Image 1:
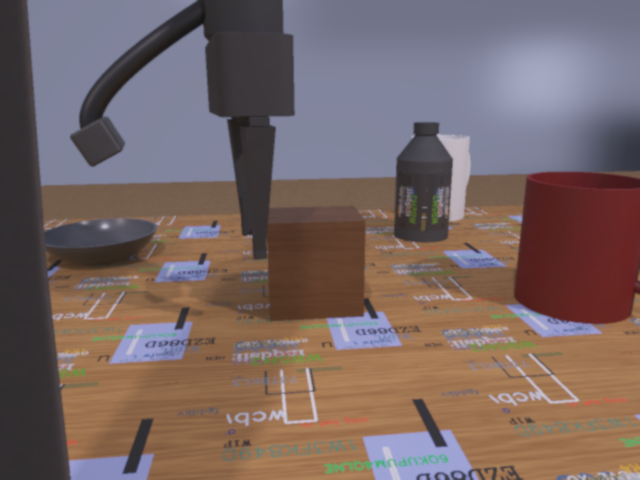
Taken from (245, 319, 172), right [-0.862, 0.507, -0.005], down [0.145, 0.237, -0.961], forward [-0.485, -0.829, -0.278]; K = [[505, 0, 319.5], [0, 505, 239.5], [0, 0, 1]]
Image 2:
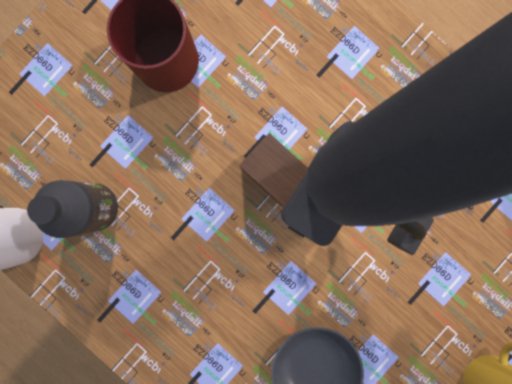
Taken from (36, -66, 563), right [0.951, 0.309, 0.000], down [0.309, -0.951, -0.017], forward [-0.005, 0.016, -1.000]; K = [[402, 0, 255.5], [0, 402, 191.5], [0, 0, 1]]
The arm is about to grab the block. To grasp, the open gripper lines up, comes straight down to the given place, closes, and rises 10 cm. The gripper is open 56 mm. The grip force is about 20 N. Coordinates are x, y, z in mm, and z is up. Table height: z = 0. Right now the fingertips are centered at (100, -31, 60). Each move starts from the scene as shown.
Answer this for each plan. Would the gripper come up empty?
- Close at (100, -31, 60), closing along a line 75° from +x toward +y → Yes
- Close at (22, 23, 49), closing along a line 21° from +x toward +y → Yes
